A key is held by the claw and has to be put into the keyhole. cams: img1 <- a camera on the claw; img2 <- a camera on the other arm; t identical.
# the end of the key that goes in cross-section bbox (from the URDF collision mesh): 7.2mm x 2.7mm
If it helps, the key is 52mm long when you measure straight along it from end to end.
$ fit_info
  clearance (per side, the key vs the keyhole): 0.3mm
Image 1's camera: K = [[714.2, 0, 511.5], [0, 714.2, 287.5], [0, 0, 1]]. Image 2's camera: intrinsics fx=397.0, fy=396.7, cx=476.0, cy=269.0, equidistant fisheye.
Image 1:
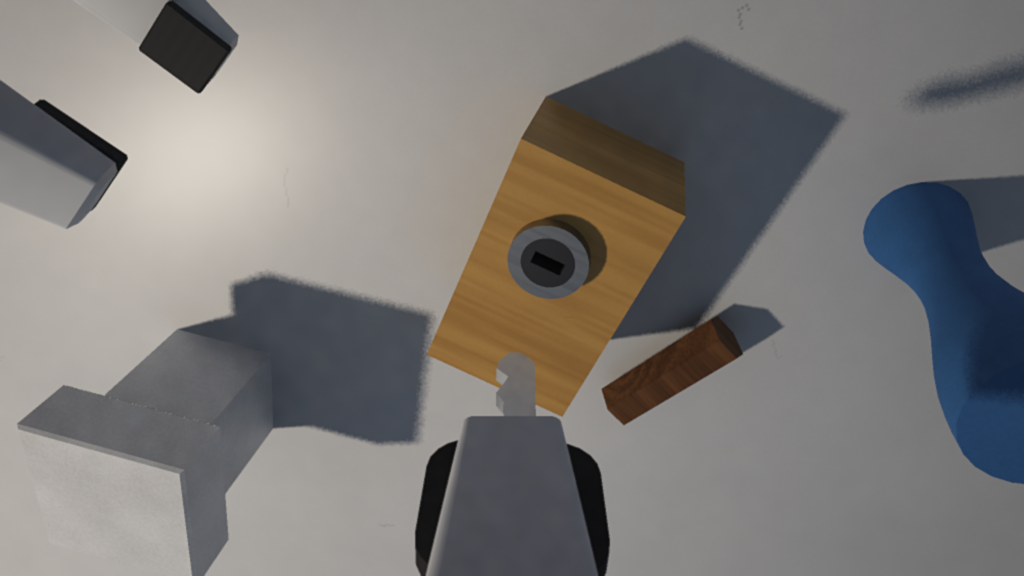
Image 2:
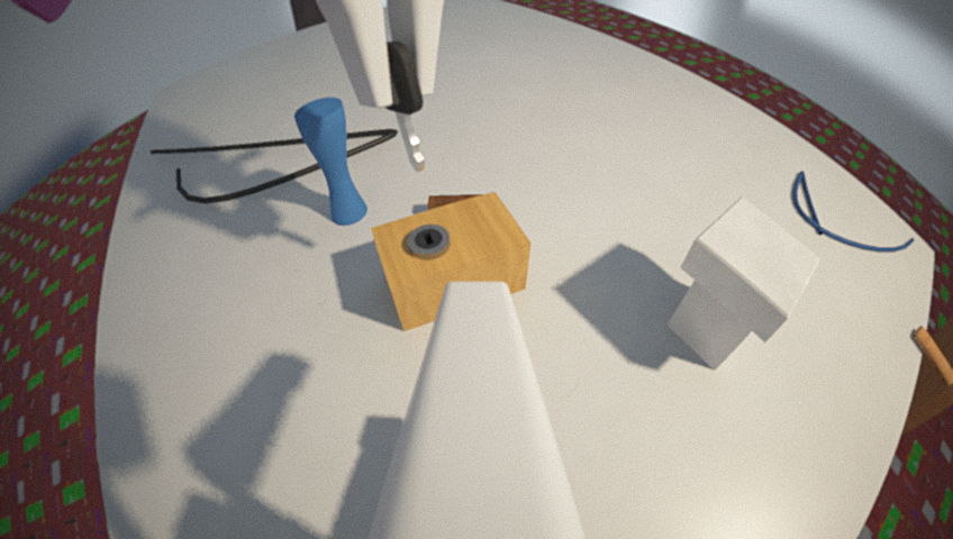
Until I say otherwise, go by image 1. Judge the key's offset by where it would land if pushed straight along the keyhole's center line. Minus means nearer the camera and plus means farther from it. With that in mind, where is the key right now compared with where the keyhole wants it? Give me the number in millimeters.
+0.7 mm

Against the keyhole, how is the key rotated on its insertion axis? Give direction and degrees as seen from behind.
Anticlockwise 20.3°

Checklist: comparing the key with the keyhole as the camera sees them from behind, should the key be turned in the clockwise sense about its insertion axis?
Yes

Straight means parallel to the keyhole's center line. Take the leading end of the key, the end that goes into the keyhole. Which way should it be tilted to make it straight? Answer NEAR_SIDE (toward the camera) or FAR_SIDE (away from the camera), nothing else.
NEAR_SIDE

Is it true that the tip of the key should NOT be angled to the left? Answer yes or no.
yes

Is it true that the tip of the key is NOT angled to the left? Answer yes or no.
no
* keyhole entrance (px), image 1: (547,263)
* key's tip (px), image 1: (515,358)
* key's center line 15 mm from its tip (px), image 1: (514,406)
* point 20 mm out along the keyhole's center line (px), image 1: (533,306)
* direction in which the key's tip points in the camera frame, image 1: [0.02, -0.48, 0.88]
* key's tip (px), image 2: (419,170)
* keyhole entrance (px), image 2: (428,238)
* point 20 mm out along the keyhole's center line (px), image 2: (423,205)
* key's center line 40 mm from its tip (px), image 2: (392,75)
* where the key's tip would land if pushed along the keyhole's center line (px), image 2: (430,238)
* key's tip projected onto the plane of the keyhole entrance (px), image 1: (546,265)

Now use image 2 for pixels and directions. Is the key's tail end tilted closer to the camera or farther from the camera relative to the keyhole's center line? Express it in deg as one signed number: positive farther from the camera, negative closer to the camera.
7.8

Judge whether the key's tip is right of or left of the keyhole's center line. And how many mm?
right, 0.7 mm

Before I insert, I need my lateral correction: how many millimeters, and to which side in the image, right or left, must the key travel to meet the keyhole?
0.7 mm, left
